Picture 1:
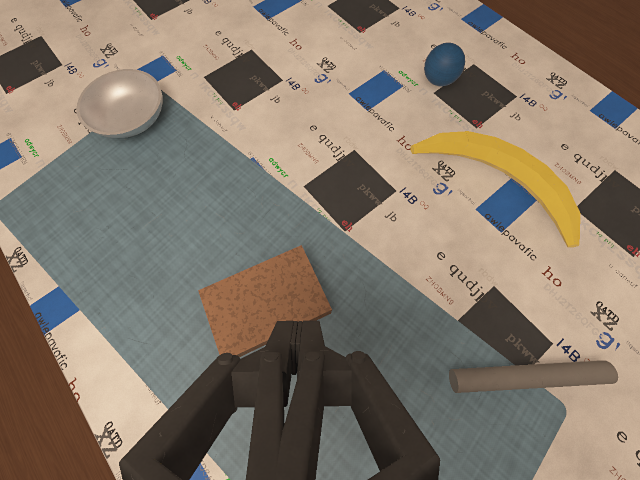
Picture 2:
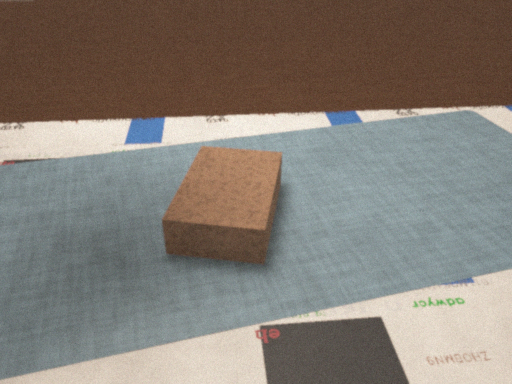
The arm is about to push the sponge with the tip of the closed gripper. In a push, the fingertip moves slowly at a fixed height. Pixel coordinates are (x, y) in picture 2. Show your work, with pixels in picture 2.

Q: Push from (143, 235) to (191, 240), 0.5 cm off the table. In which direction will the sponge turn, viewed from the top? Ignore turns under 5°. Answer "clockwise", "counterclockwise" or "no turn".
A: Center of mass: (229, 198)
Looking along the push, its line passes 3.8 cm right of the center of mass.
Pushing on the right turns it counterclockwise.
Answer: counterclockwise
